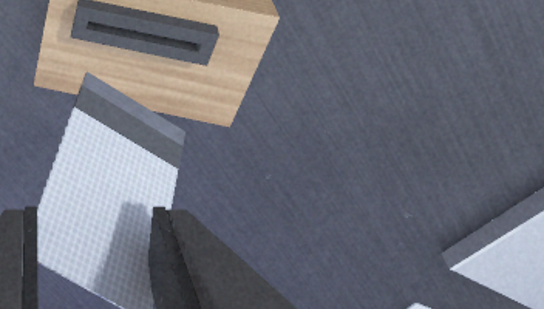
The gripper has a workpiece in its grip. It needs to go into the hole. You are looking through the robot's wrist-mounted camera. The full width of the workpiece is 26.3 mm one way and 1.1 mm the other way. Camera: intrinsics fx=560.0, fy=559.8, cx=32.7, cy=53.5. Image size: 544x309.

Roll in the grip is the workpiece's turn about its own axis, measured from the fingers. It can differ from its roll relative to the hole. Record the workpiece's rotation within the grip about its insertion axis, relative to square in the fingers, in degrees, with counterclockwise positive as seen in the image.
-27°

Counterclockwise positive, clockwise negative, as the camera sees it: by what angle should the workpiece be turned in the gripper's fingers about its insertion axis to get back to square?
27°

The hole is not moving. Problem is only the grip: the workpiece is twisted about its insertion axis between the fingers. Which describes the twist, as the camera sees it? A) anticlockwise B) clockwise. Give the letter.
B

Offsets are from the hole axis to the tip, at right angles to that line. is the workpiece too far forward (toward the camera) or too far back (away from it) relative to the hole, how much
too far back, 5.9 mm

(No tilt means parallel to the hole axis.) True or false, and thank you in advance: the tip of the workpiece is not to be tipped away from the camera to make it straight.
False

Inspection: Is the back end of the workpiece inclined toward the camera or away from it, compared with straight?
The back end is inclined 13° away from the camera.

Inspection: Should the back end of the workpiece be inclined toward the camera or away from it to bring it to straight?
The back end should be inclined 13° toward the camera.

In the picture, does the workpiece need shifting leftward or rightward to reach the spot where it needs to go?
It needs shifting rightward.

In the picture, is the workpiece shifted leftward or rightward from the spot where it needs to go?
It's shifted leftward.

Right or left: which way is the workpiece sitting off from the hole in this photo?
left

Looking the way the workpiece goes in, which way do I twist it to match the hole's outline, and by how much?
Counterclockwise, 22°

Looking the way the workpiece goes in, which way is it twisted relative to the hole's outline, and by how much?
Clockwise, 22°

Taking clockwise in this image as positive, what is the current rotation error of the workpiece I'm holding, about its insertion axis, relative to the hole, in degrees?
+22°

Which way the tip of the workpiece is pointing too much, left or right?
It points too much to the right.
